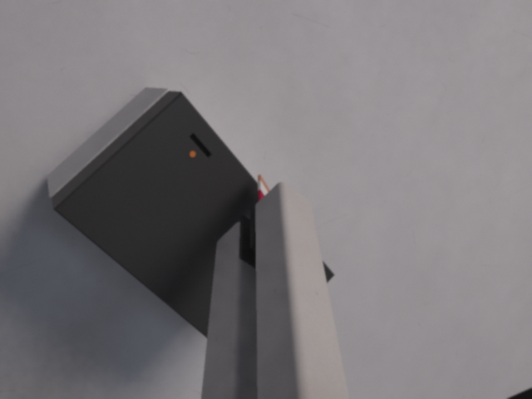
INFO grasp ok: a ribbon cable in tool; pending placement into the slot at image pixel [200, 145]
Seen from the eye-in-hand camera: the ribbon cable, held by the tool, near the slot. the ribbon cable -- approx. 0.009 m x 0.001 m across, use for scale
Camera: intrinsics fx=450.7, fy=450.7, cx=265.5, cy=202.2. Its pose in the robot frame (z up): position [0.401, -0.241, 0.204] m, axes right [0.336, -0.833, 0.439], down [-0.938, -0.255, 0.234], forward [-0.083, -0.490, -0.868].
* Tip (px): (264, 184)
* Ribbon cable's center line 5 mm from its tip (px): (265, 191)
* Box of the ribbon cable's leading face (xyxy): [257, 174, 271, 194]
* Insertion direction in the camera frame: [-0.44, -0.23, 0.87]
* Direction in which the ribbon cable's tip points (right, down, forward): [-0.03, -0.55, 0.83]
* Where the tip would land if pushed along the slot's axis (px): (260, 182)

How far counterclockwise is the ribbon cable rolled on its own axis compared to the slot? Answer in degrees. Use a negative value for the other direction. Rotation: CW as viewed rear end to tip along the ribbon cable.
-8

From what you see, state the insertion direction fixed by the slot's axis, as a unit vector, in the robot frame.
[0.00, 0.00, -1.00]

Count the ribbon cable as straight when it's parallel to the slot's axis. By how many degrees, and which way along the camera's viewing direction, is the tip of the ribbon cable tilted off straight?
14° away from the camera

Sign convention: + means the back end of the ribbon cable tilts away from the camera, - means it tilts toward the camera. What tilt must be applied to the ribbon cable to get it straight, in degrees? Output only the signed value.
+14

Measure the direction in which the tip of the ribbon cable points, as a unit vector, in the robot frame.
[0.44, -0.25, -0.86]

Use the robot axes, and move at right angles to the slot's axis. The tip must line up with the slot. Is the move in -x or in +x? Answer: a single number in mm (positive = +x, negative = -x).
+5.4

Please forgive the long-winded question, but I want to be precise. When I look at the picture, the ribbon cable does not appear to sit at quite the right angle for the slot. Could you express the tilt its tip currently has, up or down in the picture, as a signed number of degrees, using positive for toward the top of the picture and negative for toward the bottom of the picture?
+27°

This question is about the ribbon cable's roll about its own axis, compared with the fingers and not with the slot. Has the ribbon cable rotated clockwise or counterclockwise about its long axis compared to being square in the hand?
Clockwise

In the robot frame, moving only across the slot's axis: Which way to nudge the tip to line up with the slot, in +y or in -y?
+y

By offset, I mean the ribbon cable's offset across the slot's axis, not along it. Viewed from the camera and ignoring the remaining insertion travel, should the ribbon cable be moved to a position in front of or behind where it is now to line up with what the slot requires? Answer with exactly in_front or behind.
in_front

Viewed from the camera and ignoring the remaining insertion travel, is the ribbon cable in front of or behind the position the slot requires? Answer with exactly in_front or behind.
behind
